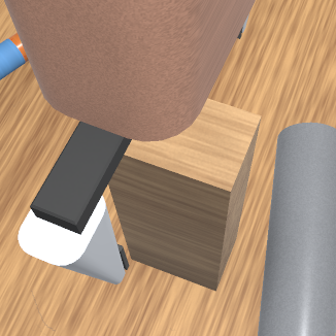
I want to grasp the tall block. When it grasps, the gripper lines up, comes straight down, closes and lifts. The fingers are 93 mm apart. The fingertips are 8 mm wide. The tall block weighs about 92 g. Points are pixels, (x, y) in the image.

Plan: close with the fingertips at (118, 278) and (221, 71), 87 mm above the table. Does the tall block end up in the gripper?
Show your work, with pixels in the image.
Way in: clear.
The fingers overlap it by 25 mm from their tips.
Width at the pads: 29 mm
Once gripped, the pads press on it head-on.
Weight: about 92 g
Center of mass: (182, 202), 3 mm horizontally from the middle of where it's gripped
The pads can hold that.
Answer: Yes.
